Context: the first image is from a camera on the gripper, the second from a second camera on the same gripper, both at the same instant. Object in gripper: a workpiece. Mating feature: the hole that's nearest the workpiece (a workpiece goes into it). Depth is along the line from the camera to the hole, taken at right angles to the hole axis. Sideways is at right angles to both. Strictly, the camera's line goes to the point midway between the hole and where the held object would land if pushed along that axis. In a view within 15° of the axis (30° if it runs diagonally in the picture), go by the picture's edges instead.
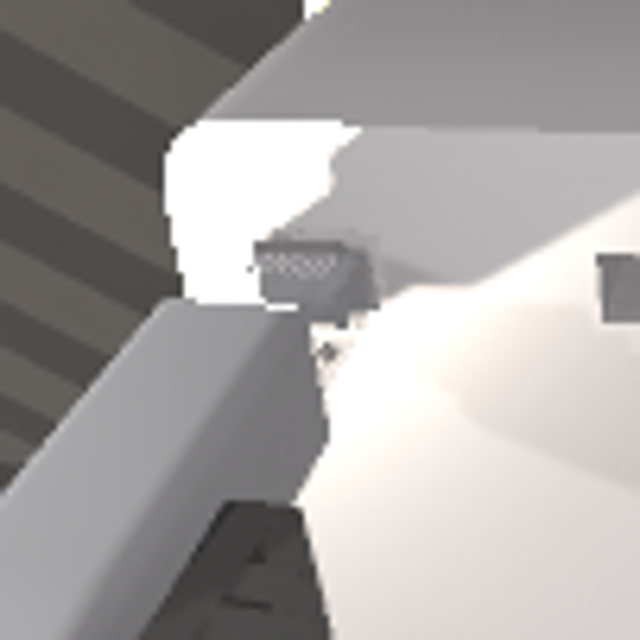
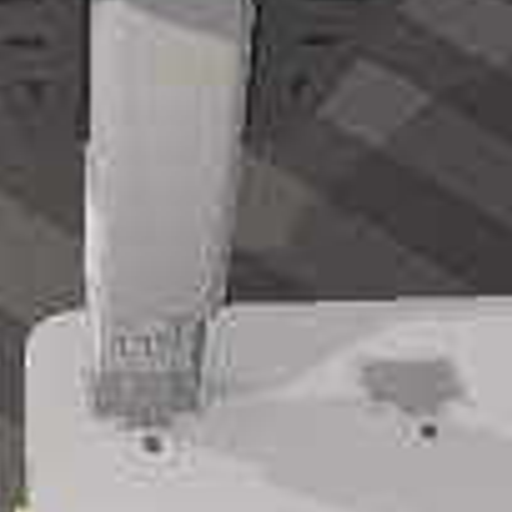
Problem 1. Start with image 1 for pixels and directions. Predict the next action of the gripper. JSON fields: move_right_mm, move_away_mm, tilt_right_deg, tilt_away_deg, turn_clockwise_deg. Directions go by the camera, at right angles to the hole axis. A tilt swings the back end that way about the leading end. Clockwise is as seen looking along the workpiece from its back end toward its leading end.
{"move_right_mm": 0.0, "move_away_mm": 0.0, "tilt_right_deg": 0, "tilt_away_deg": 0, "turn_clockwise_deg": 0}

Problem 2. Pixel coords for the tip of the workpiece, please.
(306, 285)

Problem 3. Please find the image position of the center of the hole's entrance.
(313, 273)

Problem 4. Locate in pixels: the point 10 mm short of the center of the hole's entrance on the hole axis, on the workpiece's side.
(275, 328)

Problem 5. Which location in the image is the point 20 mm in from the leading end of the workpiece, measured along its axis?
(222, 405)

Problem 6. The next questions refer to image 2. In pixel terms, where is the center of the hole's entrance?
(144, 392)

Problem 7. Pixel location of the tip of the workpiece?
(145, 379)

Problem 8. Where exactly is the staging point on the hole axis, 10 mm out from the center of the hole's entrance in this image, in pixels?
(149, 329)

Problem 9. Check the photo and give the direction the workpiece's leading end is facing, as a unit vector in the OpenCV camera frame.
[0.04, 0.76, 0.64]

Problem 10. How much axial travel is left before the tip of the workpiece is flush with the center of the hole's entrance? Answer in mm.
2.1 mm

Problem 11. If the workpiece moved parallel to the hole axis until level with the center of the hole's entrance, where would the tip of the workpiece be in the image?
(144, 392)

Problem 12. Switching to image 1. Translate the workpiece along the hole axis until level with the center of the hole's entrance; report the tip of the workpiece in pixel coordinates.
(313, 273)

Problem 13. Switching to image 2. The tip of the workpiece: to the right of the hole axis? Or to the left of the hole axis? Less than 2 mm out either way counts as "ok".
ok
